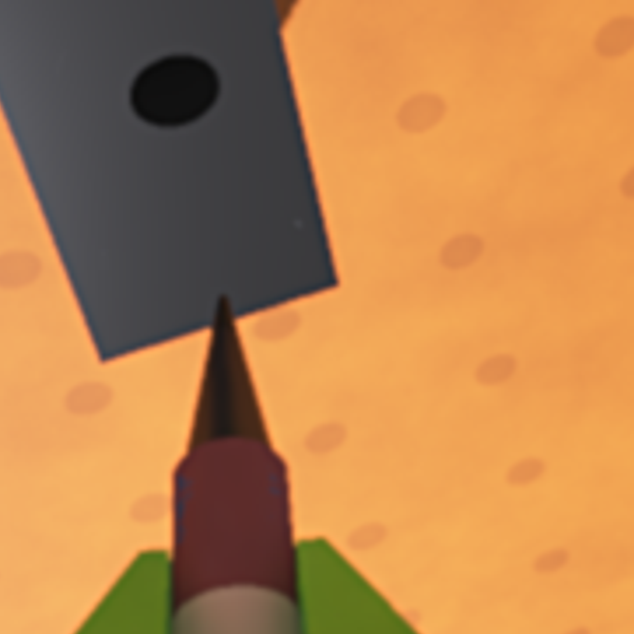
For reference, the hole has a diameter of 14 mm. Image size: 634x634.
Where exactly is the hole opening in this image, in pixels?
[175, 91]
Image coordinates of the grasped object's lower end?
[223, 298]
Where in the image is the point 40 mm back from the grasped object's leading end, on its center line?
[235, 602]
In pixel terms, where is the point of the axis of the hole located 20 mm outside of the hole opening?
[199, 181]
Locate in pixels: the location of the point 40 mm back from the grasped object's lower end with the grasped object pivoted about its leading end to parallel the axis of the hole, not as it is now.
[301, 594]
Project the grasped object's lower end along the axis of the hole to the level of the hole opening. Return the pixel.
[170, 97]
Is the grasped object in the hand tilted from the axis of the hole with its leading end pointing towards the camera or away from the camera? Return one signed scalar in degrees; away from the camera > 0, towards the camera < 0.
2.1
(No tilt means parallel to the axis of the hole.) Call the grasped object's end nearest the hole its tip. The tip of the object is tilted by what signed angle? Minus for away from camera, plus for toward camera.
-2.1°
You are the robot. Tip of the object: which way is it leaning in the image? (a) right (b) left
a
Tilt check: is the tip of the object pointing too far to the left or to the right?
right
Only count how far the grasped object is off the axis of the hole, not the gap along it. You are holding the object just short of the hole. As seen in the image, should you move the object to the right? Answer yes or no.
Yes
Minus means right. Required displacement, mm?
-1 mm
